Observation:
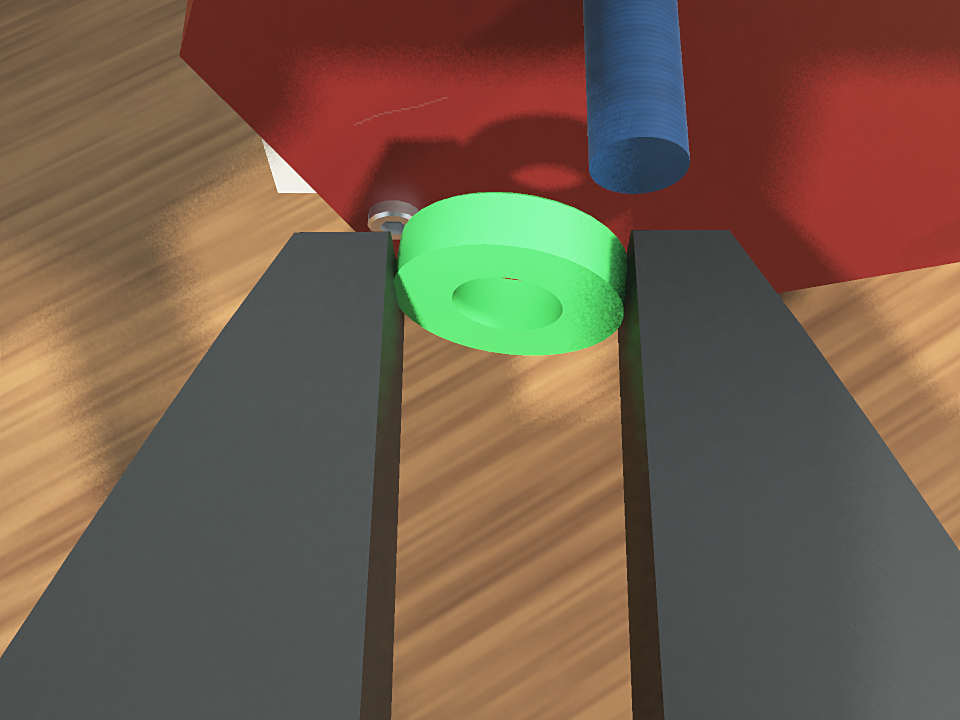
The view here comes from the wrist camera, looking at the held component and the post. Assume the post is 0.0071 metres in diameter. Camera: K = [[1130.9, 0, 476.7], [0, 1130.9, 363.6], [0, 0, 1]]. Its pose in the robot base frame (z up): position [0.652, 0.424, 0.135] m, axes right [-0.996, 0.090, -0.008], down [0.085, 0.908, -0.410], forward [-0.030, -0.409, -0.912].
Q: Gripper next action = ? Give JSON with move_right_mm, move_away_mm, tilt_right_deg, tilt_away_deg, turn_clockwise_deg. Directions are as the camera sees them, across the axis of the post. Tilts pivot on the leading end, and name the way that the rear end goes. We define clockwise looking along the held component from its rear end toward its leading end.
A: {"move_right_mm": 9.2, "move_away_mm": -3.4, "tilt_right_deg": 7, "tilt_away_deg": 1, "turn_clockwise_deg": 0}

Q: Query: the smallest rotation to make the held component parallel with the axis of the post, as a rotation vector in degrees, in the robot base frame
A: [0, 0, 7]

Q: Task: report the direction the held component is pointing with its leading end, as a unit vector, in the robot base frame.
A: [-0.22, -0.98, 0.00]

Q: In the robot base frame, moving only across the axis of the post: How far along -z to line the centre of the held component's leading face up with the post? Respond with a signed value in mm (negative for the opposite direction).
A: -4.2

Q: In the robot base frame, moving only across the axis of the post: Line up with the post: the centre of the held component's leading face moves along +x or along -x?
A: -x

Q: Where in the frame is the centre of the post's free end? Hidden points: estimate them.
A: (639, 166)

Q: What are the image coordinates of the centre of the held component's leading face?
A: (514, 253)

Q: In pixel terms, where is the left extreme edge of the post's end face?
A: (588, 168)

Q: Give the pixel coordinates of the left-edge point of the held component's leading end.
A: (403, 246)

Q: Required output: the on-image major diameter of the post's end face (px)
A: 101

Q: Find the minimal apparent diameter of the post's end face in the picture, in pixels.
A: 56

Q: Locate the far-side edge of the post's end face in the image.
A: (637, 193)

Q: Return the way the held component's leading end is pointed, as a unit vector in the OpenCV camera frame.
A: [0.13, -0.90, 0.41]

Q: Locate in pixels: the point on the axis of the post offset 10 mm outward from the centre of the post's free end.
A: (646, 290)

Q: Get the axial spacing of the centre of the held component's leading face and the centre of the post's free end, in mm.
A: 4.8

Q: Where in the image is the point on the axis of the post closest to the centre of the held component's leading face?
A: (642, 224)

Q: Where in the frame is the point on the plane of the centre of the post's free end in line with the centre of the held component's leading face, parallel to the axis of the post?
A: (513, 197)
